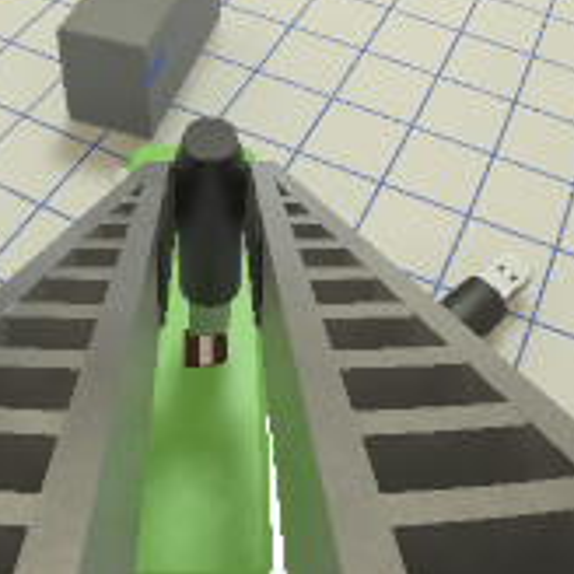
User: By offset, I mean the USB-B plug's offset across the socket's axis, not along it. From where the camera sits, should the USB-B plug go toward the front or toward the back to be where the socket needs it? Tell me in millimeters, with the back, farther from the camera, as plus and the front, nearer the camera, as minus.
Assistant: -3.5 mm
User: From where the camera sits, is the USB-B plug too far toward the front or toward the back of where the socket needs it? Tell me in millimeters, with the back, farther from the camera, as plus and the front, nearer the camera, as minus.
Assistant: +3.5 mm
